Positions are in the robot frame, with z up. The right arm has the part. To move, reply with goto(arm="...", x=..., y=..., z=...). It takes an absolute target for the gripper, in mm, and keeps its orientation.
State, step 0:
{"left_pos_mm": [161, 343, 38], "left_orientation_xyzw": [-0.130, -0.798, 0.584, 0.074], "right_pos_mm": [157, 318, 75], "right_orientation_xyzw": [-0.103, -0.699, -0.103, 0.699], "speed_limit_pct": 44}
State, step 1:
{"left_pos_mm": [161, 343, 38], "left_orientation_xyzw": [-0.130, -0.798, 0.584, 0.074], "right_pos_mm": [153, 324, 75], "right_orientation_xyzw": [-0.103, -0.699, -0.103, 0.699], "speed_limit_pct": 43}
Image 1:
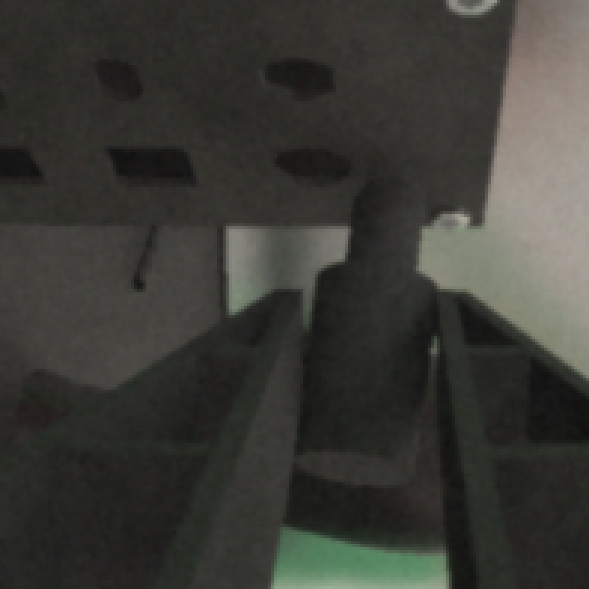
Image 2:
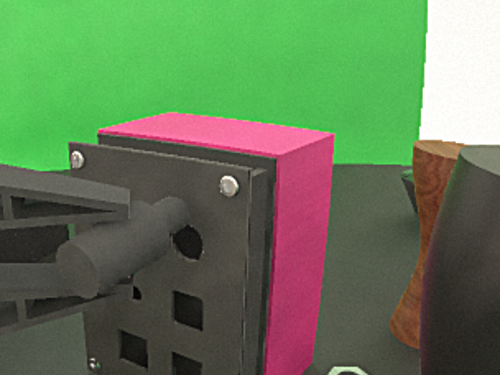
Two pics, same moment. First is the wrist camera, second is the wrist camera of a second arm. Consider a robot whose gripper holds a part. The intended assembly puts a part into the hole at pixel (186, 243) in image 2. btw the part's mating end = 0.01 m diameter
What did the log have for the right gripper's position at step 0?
[157, 318, 75]
